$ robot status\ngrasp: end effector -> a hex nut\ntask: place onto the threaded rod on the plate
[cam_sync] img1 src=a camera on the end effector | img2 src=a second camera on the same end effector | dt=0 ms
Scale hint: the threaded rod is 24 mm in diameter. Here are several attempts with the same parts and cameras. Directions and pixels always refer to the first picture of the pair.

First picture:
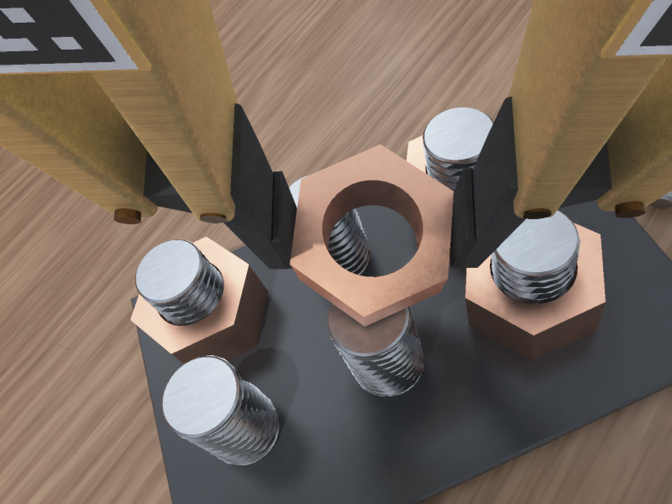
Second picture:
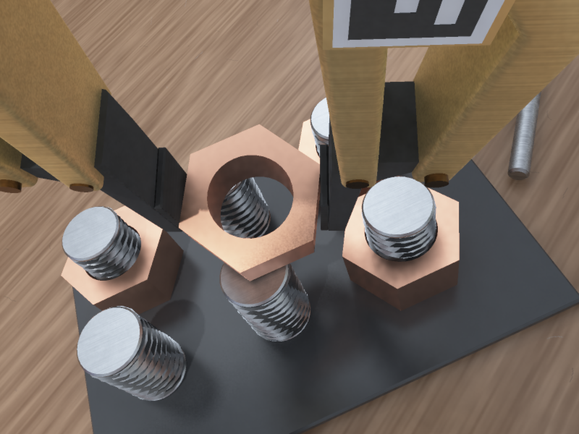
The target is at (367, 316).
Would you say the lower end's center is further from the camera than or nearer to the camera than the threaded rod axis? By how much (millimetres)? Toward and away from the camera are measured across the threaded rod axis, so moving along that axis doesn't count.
Further, 15 mm
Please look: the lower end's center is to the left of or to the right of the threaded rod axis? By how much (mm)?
Right, 9 mm
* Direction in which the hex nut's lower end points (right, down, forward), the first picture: [0.06, 0.24, 0.97]

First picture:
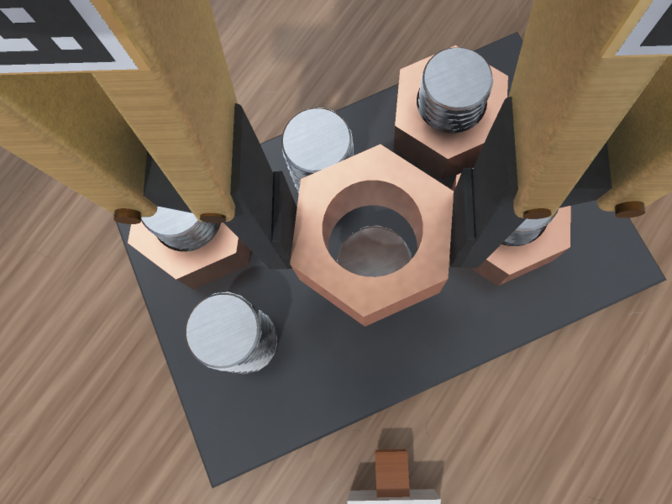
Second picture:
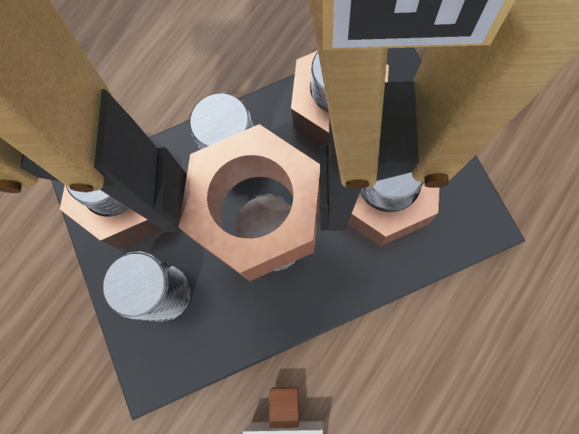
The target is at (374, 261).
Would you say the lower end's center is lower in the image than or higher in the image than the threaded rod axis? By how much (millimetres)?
0 mm
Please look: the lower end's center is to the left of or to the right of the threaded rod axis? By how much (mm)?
0 mm
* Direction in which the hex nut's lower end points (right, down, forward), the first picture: [0.06, 0.24, 0.97]
